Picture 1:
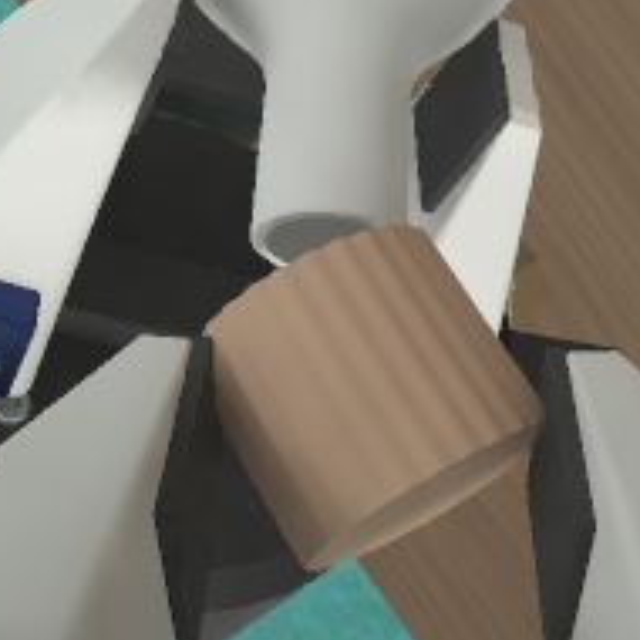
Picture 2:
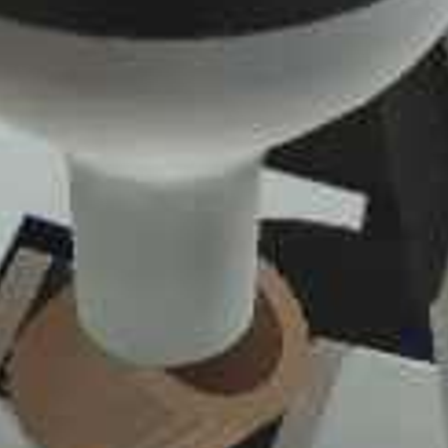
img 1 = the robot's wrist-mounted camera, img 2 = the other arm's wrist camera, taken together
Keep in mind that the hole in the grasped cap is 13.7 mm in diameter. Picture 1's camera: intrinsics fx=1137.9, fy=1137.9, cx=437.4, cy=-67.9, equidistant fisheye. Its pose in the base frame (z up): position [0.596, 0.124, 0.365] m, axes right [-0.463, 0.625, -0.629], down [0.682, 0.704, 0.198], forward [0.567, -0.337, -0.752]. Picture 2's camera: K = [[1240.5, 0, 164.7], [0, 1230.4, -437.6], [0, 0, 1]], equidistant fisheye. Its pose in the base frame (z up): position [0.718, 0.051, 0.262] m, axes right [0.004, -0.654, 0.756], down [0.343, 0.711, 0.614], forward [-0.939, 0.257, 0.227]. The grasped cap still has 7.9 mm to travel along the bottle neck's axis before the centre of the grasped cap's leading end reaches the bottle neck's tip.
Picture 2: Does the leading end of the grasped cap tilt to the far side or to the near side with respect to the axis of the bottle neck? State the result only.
near side

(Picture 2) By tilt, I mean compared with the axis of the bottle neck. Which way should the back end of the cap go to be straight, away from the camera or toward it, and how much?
Toward the camera, 12 degrees.

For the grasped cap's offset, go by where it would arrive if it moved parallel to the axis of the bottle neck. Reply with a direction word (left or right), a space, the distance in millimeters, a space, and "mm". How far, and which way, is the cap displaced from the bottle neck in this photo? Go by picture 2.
right 3.1 mm

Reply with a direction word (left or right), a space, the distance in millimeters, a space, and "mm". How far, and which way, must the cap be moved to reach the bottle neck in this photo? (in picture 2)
left 3.1 mm
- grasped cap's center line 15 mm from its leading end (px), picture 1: (424, 486)

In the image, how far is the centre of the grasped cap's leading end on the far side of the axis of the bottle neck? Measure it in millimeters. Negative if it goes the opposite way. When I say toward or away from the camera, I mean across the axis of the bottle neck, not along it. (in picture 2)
5.8

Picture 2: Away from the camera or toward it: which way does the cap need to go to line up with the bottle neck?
toward
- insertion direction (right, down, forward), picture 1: [0.00, -0.75, 0.66]
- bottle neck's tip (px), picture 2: (165, 304)

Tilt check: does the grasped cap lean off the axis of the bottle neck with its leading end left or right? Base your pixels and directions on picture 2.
right

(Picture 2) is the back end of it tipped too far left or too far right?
left
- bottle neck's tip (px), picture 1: (328, 246)
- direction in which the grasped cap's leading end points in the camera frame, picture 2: [0.50, -0.79, -0.36]
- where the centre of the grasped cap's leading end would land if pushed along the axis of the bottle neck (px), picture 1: (318, 207)
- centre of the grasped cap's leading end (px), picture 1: (312, 305)
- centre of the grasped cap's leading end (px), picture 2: (207, 319)
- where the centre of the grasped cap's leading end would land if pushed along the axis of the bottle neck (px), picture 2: (209, 250)
